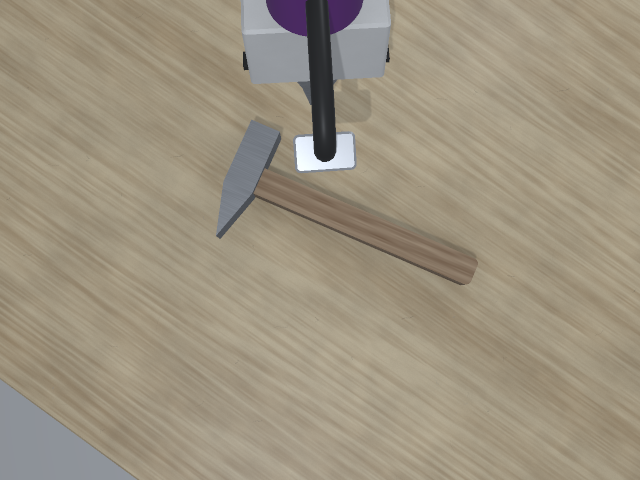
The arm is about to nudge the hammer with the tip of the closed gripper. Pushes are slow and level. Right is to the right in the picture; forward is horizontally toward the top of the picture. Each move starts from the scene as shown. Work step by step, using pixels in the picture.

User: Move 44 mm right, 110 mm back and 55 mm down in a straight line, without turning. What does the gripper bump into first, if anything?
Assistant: Path of the gripper's tip: [317, 103] to [365, 239]
Height above the table: 88 mm to 33 mm
Nothing is in the way.
Answer: Nothing

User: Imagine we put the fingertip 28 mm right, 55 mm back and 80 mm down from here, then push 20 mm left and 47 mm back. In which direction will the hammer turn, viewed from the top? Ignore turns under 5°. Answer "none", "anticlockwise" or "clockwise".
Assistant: Center of mass: [260, 178]
Path: [347, 184] to [325, 233]
Looking along the push, its line passes 77 mm left of the center of mass.
Pushing on the left turns it clockwise.
Answer: clockwise

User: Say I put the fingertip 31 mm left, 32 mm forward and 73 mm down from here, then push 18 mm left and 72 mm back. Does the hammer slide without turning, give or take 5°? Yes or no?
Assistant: Center of mass: [260, 178]
Path: [285, 93] to [266, 167]
Looking along the push, its line passes 2 mm left of the center of mass.
That leaves almost no lever to turn it.
Answer: Yes
